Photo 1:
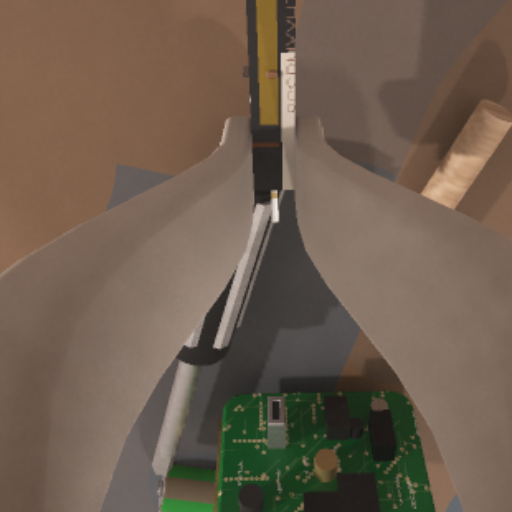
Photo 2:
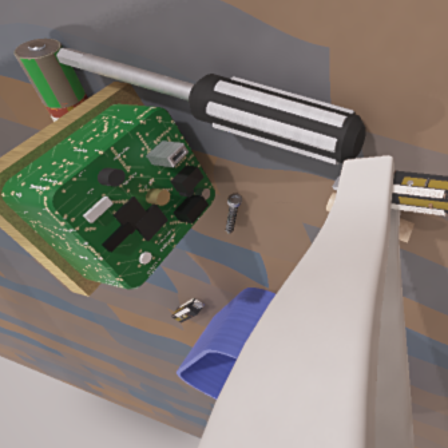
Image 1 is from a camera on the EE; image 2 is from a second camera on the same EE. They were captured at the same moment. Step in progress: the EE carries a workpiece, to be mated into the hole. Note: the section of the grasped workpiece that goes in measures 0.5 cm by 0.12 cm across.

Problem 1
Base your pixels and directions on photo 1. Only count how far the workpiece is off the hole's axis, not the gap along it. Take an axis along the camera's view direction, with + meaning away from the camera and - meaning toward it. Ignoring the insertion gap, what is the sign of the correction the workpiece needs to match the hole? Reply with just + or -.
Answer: +
